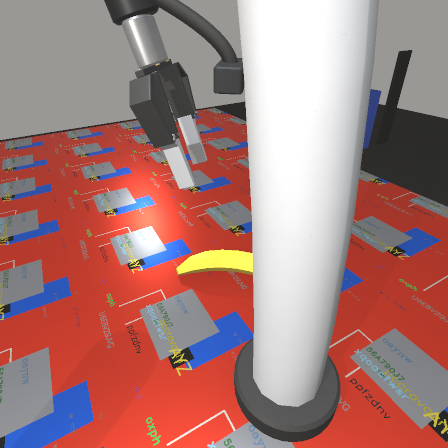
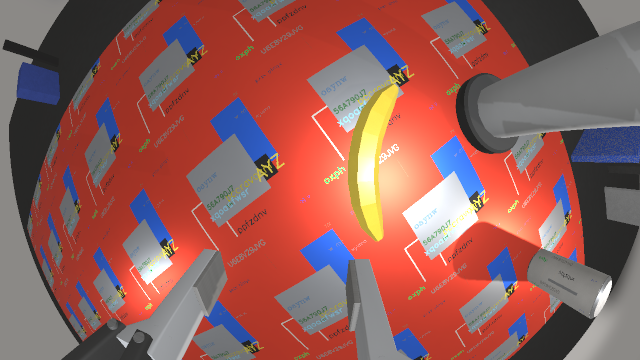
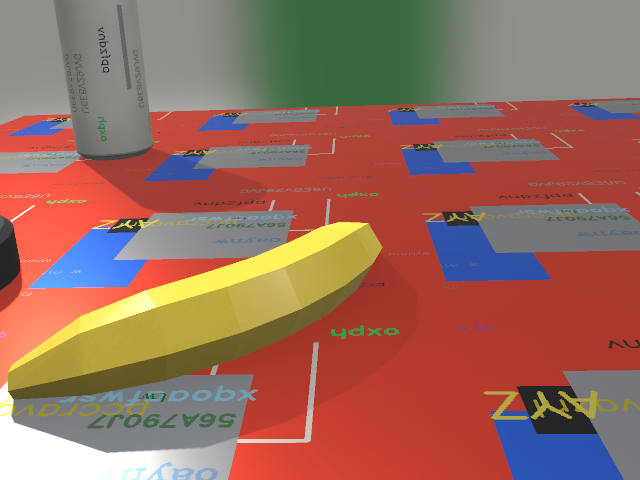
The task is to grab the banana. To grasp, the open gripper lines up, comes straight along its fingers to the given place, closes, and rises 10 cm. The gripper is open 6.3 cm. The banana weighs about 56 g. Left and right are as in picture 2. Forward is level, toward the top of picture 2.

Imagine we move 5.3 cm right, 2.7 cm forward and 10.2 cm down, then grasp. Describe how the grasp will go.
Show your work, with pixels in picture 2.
Open fingertips: (326, 193) and (394, 194)
Their height above the table: 0.9 cm
Way in: clear.
The fingers overlap it by 1.7 cm from their tips.
Width at the pads: 2.9 cm
Once gripped, the pads press on it head-on.
Weight: about 56 g
Center of mass: (370, 158)
The pads can hold that.
Answer: It's held firmly, and lifts cleanly.
